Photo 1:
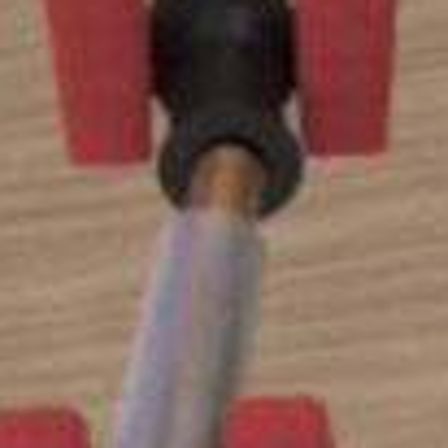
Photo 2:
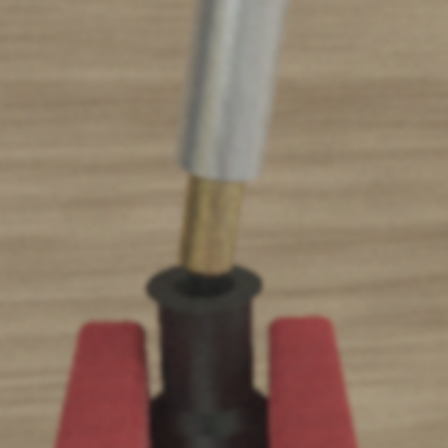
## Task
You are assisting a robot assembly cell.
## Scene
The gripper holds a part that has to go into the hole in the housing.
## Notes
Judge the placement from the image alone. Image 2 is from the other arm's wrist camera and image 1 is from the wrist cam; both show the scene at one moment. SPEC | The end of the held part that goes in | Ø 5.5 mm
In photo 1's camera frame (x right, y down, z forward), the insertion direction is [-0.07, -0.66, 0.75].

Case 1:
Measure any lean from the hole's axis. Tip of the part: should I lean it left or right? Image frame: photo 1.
Left.
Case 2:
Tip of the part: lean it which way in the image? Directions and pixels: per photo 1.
Left
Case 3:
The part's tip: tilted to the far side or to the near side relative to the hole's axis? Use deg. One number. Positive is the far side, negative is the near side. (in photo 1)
-1
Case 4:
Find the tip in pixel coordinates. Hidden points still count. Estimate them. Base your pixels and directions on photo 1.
(230, 169)
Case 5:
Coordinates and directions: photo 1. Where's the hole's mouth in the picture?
(230, 166)
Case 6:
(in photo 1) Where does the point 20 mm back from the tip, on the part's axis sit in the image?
(196, 330)
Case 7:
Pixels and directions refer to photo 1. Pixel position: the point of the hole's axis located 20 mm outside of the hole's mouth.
(240, 321)
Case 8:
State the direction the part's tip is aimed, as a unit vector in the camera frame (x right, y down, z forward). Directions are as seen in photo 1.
[0.09, -0.67, 0.74]
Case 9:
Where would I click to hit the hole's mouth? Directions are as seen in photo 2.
(204, 285)
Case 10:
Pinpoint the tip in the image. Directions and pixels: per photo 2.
(203, 268)
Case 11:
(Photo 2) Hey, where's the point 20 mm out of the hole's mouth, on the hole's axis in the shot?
(197, 94)
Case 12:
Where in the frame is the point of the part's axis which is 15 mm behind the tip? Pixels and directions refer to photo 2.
(224, 124)
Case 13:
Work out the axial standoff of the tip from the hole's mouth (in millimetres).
3
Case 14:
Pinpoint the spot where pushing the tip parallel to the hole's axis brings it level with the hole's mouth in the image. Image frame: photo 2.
(204, 292)
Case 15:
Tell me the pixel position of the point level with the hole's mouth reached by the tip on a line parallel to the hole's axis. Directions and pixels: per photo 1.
(229, 150)
